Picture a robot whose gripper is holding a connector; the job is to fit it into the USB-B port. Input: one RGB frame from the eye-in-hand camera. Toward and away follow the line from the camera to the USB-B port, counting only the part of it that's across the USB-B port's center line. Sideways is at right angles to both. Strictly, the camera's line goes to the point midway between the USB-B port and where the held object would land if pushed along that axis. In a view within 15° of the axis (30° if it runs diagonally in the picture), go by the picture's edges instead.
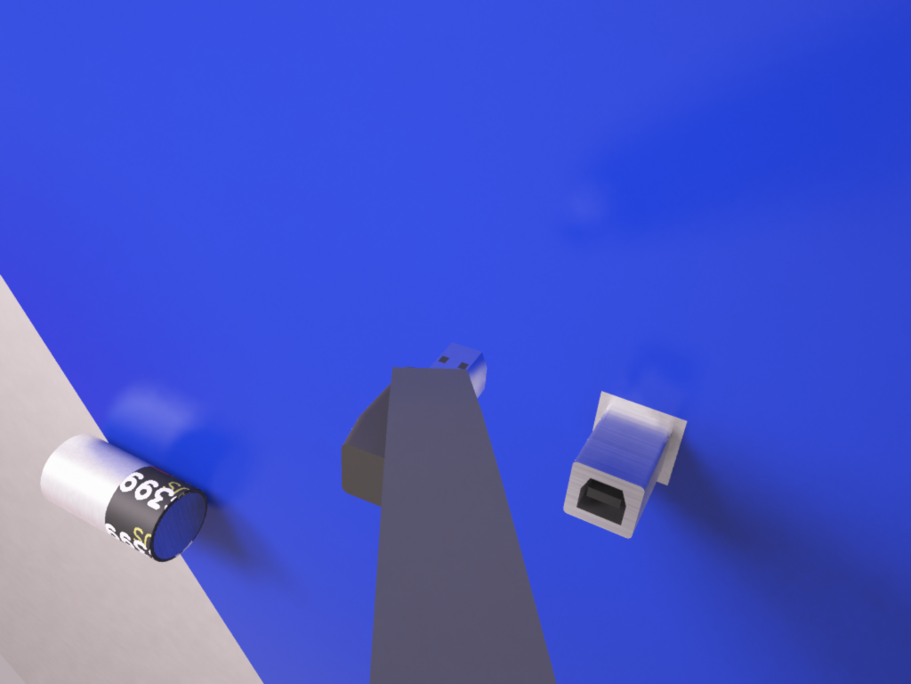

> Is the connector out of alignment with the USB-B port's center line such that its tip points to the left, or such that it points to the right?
left
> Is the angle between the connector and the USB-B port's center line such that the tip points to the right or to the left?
left
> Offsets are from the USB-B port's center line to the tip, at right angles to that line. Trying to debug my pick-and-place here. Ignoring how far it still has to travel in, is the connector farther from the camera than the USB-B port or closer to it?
Closer
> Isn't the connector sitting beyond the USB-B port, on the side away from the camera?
No
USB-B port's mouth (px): [602, 500]
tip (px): [465, 363]
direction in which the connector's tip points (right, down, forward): [0.41, -0.47, 0.78]
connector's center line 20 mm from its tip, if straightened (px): [406, 425]
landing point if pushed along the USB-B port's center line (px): [483, 345]
